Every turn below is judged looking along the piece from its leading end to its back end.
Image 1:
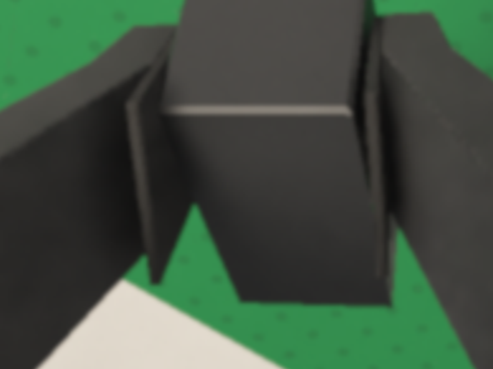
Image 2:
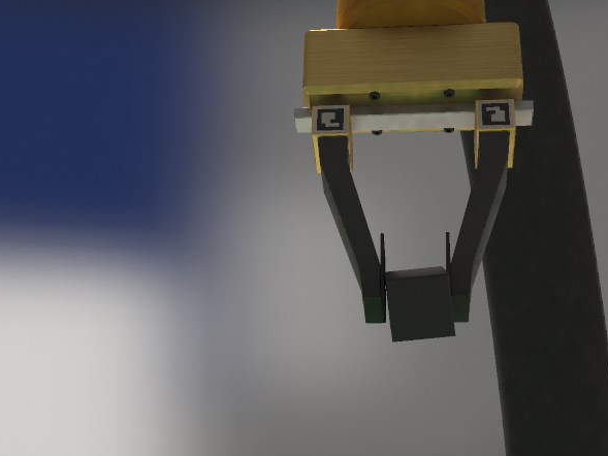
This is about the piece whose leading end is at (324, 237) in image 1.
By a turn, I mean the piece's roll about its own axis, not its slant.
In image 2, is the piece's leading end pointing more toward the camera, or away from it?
toward
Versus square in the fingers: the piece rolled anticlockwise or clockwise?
anticlockwise
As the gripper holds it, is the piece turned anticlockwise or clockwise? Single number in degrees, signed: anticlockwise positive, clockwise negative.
5
